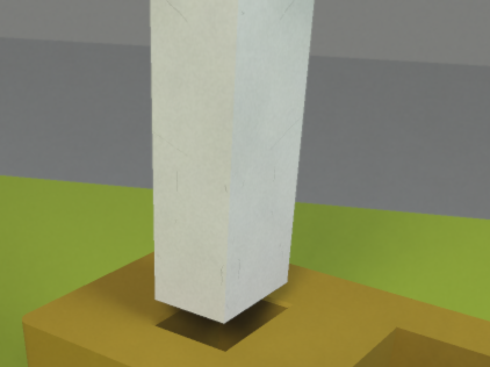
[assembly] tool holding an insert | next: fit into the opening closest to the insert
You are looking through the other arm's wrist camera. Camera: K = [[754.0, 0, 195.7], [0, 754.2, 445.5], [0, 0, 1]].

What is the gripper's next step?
It's lined up and straight, so guide it straight in.
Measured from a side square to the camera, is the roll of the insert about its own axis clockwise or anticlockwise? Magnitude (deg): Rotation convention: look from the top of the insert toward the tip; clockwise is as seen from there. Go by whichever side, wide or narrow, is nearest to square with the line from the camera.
33° clockwise
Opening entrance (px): (222, 313)
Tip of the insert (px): (222, 290)
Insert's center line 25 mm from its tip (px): (226, 197)
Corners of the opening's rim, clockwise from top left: (153, 323), (220, 283), (288, 304), (224, 349)
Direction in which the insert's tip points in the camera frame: [-0.02, 0.80, 0.60]
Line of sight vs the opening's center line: 63°
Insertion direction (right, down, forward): [-0.02, 0.80, 0.60]
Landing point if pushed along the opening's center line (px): (221, 313)
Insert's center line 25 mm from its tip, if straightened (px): (226, 197)
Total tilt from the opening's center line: 0°
